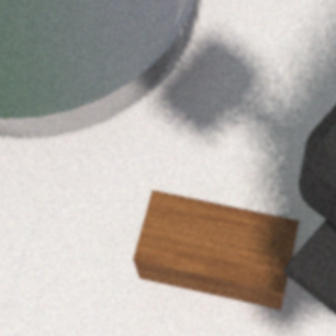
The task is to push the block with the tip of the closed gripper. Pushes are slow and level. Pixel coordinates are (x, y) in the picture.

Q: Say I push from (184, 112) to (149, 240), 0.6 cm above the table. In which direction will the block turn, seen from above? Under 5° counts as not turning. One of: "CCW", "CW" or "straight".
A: CCW
